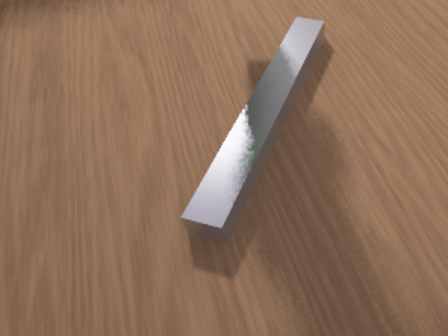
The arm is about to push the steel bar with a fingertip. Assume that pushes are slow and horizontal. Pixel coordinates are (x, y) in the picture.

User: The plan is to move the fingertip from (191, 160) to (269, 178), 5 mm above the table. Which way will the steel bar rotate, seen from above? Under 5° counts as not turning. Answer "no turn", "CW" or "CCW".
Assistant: CCW
